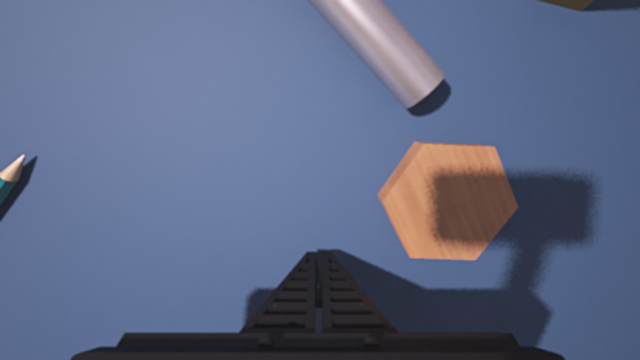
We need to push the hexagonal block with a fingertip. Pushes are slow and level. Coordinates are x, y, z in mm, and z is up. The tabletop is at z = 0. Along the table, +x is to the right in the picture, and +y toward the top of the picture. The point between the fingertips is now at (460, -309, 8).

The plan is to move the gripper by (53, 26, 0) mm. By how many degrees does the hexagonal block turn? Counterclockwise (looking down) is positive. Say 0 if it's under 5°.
0

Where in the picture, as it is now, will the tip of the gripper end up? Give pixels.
(427, 208)
